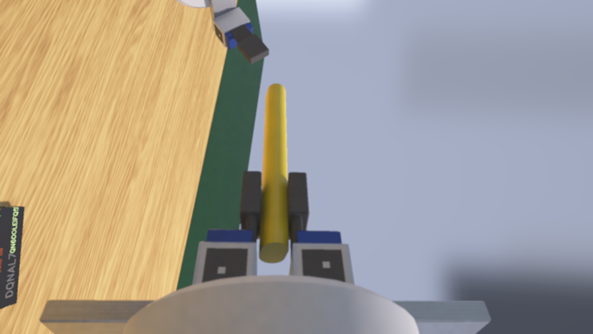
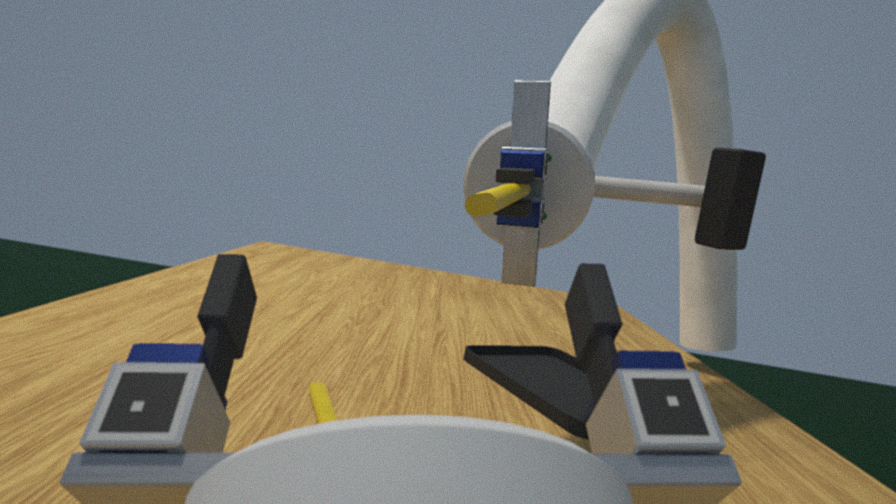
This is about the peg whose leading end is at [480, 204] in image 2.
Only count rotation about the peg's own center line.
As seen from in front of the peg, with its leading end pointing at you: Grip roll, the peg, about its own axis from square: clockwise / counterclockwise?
Counterclockwise

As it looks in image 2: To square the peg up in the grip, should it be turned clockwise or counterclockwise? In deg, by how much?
Clockwise, 12°

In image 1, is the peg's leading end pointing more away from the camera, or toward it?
Away

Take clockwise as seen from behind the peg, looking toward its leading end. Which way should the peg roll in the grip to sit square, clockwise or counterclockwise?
Counterclockwise

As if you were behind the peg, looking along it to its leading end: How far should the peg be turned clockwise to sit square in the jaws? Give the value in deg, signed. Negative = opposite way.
-12
